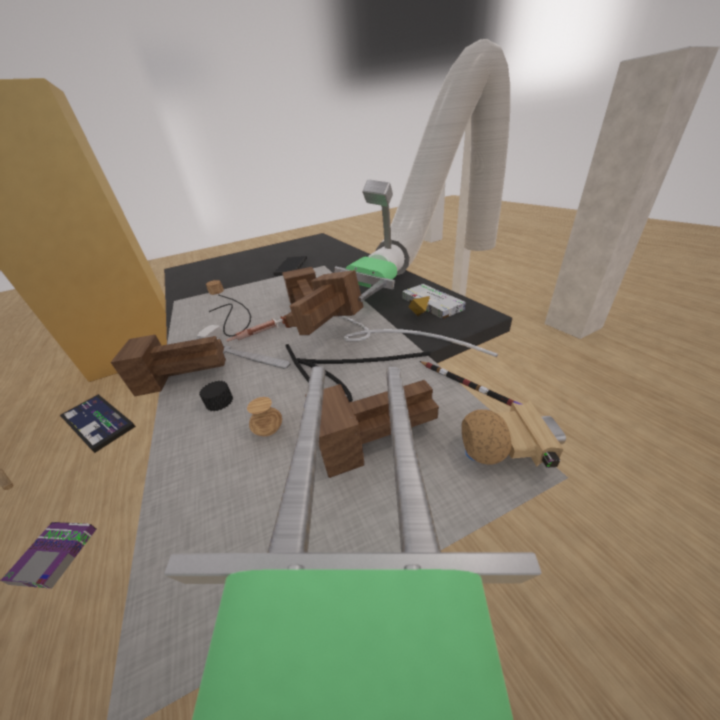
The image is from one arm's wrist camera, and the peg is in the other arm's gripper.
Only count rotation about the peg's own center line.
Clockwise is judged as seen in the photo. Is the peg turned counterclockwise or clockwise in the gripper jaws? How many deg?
Counterclockwise, 18°
